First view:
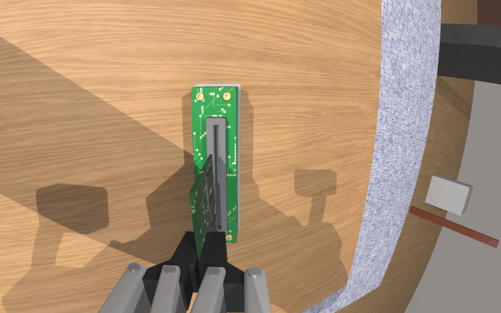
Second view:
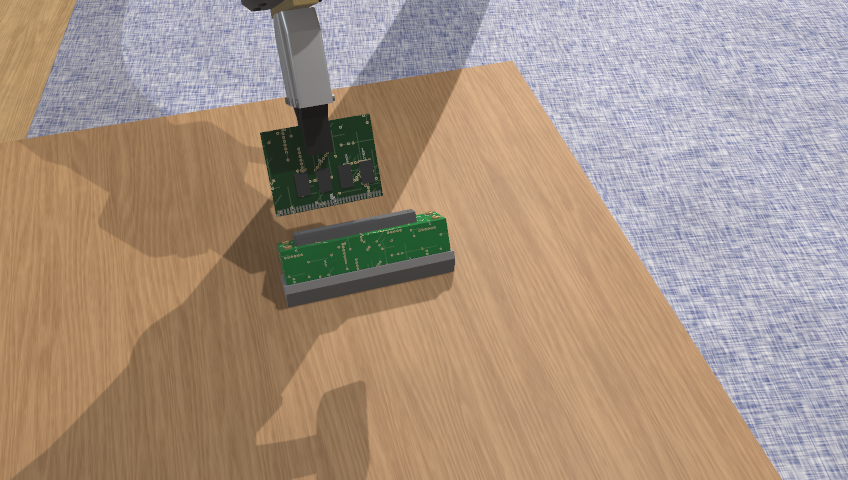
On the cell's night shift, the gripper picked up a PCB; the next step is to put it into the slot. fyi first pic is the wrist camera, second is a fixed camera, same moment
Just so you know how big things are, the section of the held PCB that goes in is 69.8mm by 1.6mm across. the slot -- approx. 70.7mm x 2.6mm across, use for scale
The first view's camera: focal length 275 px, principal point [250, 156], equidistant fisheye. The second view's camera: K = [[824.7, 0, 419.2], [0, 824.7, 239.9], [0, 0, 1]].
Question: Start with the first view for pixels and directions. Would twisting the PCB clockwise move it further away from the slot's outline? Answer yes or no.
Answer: No

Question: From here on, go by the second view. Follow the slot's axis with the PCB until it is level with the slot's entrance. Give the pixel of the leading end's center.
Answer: [334, 226]

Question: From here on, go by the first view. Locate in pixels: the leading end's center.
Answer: [215, 210]

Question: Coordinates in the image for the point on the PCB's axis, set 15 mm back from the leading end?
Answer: [211, 222]

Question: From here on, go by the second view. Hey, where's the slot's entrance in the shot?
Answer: [354, 222]

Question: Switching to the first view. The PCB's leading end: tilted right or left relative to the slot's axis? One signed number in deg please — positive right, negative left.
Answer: 0

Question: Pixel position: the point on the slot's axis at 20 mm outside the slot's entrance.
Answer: [212, 194]

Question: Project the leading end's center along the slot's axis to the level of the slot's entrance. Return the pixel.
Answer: [217, 201]

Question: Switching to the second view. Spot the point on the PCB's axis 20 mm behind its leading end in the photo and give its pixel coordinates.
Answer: [325, 175]

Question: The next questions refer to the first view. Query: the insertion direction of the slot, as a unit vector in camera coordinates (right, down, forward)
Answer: [0.00, -0.28, 0.96]

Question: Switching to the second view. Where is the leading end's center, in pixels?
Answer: [330, 206]

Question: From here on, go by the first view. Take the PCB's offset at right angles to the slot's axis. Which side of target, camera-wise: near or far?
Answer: Far.

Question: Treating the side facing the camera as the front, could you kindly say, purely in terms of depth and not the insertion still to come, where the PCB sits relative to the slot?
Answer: Behind it

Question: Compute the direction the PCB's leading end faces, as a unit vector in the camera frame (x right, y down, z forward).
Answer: [0.00, -0.28, 0.96]

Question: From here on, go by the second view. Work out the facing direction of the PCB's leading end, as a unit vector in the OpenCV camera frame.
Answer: [0.15, 0.96, 0.24]

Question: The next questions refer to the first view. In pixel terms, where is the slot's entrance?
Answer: [216, 181]

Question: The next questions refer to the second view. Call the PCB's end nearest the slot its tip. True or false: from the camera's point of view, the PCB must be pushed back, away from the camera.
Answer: True

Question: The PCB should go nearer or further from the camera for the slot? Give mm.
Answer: Further, 1.7 mm.
